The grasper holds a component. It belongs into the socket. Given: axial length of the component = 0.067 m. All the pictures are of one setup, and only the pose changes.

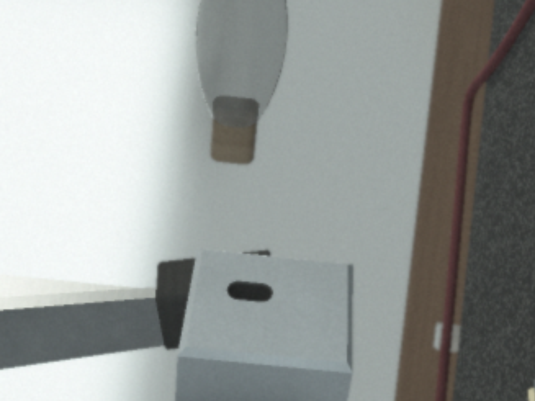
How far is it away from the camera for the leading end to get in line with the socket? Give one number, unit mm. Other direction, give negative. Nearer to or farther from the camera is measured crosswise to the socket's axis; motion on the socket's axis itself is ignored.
0
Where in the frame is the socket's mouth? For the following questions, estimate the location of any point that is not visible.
[250, 291]

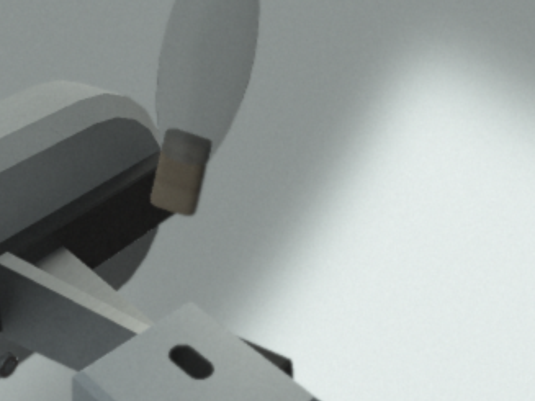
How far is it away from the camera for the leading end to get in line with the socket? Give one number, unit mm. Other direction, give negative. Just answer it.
-6
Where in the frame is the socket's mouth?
[191, 361]

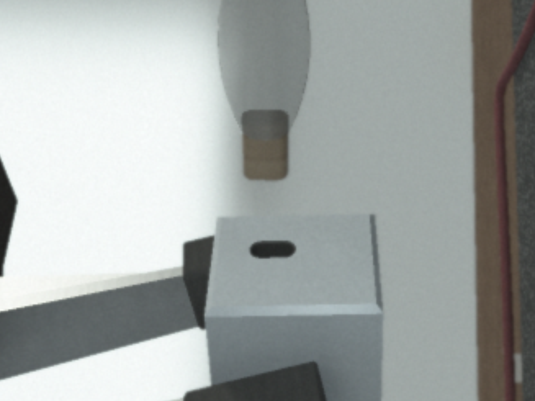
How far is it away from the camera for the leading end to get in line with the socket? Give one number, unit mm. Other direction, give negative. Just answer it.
7
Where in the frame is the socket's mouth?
[272, 249]

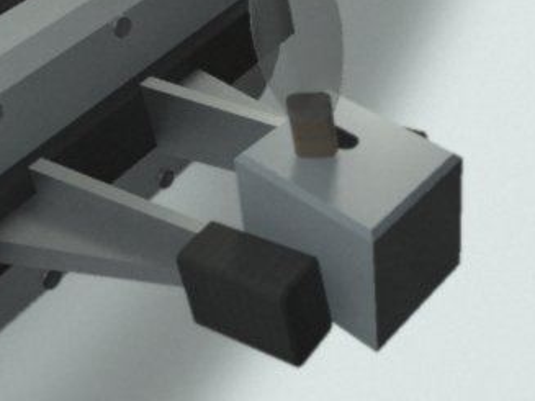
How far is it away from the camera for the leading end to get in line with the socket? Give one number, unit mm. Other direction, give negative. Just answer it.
4
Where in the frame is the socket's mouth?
[337, 136]
